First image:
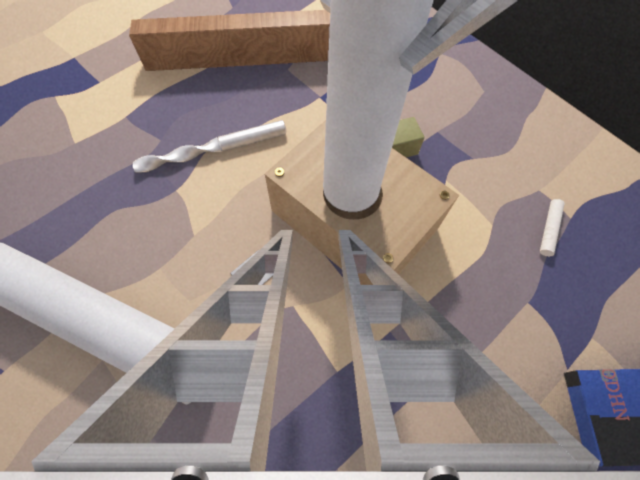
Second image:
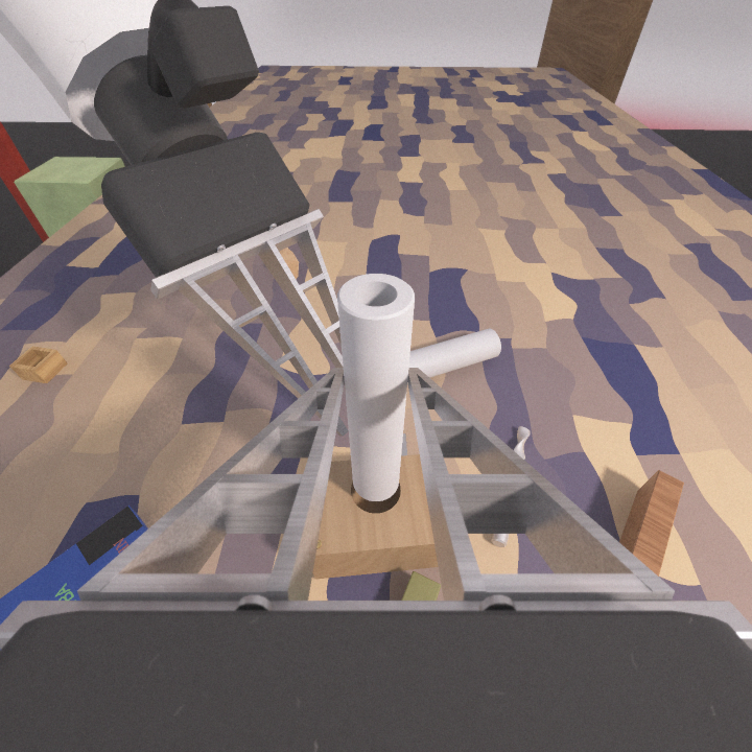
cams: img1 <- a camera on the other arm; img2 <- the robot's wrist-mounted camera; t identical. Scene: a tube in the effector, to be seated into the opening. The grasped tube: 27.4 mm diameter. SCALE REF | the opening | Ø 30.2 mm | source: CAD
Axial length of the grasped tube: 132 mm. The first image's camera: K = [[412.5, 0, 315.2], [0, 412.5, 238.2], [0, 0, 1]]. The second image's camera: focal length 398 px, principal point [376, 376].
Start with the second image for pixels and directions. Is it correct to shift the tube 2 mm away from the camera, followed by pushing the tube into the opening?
Not yet. That move goes the wrong way. Move the tube 2 mm towards the camera. Then slide it straight in.

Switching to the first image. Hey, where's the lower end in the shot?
[351, 186]

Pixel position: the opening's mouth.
[352, 193]

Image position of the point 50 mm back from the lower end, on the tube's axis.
[362, 115]

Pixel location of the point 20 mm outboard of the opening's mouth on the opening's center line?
[356, 170]

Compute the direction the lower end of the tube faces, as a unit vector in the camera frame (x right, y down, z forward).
[-0.01, 0.42, 0.91]

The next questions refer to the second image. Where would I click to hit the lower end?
[375, 479]

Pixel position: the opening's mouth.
[375, 489]

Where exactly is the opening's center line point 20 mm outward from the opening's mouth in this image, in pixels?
[375, 472]

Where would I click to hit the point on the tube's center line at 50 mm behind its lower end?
[375, 430]

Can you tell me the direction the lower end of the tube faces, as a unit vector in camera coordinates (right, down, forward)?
[0.00, 0.69, 0.73]

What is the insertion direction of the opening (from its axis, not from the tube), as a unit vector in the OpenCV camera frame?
[0.00, 0.69, 0.73]

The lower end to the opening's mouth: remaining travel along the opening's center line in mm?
8 mm

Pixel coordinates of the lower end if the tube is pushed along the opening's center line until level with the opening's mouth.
[375, 486]

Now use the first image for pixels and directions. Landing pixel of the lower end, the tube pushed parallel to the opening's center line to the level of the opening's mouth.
[350, 195]
